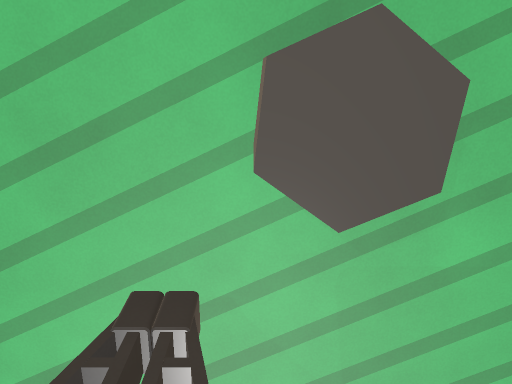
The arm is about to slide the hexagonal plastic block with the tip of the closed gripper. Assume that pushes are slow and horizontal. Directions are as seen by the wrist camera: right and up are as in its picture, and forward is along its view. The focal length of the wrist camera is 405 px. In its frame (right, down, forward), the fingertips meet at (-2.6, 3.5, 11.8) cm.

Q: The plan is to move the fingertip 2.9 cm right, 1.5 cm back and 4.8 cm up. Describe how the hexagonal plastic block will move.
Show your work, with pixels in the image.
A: The push goes from (166, 311) to (268, 142).
In the image, it goes mostly up.
The center of mass is at (342, 118). Projected to the push's height, it's at (346, 120).
The push's line passes left of the center of mass.
Pushing up, left of the center of mass, turns it clockwise.
Answer: It slides, and turns clockwise by about 15° (seen from above).

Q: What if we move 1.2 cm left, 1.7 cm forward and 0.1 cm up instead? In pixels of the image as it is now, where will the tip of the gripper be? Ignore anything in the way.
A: (140, 294)

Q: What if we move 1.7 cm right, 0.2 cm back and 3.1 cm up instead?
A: (222, 205)
